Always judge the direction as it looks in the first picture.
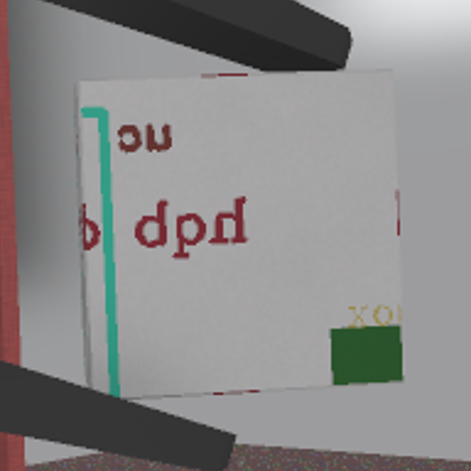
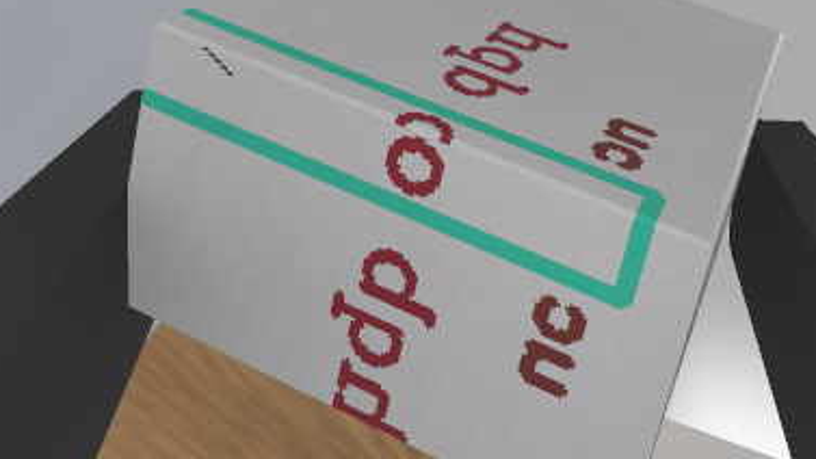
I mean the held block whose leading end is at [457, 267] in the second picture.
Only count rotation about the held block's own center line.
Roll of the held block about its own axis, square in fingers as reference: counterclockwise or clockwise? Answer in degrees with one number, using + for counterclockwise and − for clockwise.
20.8
